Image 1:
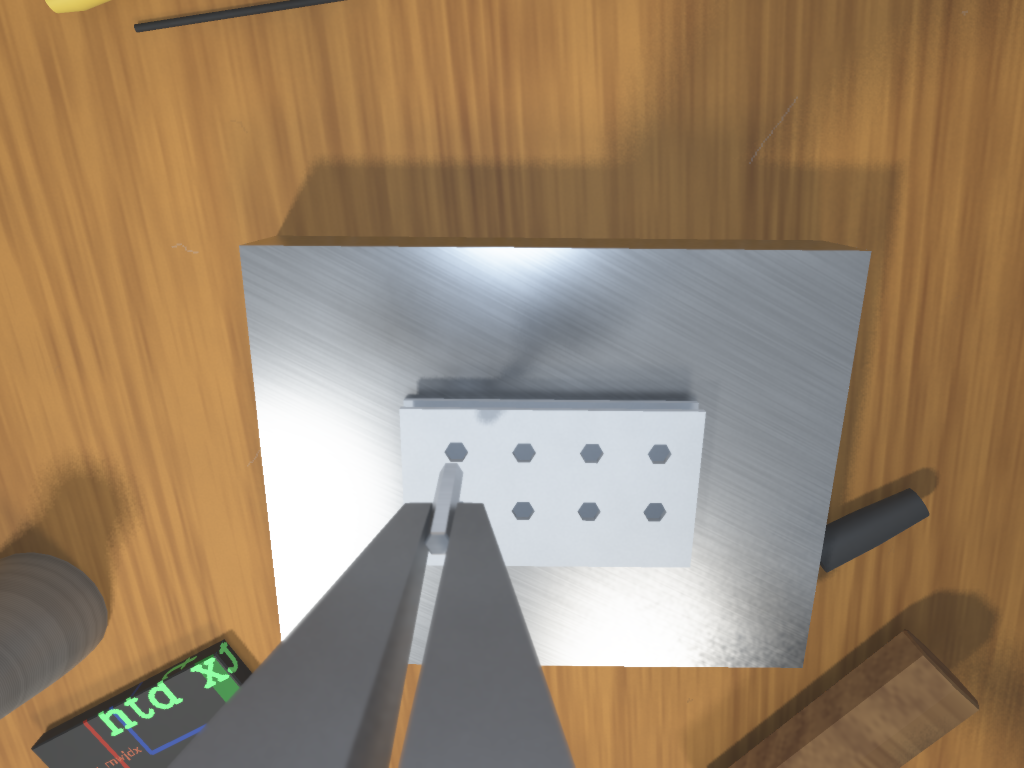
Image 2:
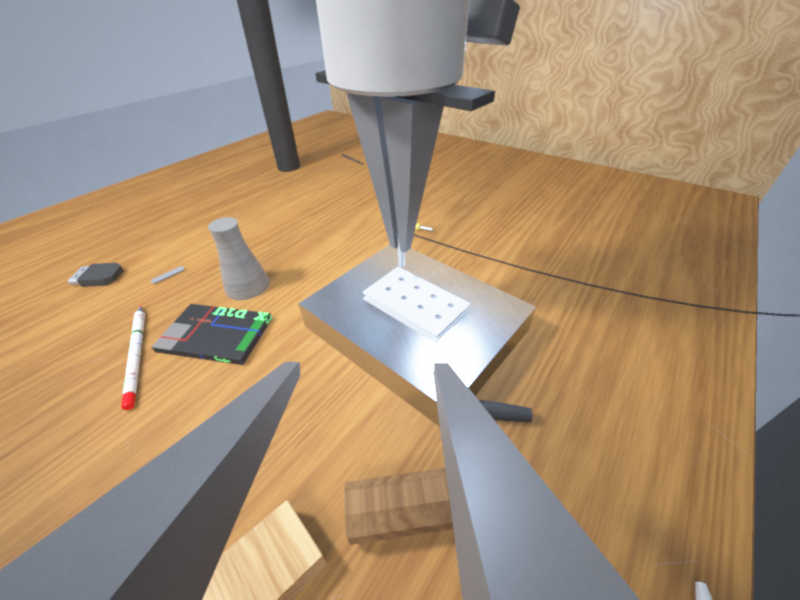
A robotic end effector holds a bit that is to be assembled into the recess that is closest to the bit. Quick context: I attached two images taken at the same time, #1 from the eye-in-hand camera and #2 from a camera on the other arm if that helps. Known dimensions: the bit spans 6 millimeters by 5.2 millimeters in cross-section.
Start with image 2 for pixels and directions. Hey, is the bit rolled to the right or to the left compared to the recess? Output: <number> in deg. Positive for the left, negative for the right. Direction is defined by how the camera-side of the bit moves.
0
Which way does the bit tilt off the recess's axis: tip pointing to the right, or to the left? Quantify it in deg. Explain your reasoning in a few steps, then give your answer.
Tip at (401, 265)
10 mm back along its center line: (401, 256)
If it were straight, that would be at (401, 256)
The difference has a component of 0.0 px to the right
At about 1.12 px/mm, that's 0.0 / 1.12 = 0.0 mm
Its back end leans asin(0.0 / 10) = 0° that way
Final answer: 0 degrees
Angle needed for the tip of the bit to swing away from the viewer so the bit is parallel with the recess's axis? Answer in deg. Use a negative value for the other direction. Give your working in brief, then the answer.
If it were straight, the bit would be seen about 53° from end-on
It's seen about 53° from end-on
Its back end leans 53 - 53 = 0°
Final answer: 0
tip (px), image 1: (451, 472)
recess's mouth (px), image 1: (456, 452)
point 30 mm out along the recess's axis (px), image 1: (446, 502)
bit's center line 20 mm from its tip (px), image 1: (444, 509)
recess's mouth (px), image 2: (401, 279)
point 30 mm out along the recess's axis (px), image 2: (400, 252)
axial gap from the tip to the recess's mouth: 15.1 mm
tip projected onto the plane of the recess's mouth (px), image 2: (402, 278)
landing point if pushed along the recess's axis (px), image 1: (456, 449)
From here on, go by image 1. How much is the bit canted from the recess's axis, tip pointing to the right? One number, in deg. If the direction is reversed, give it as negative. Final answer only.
0
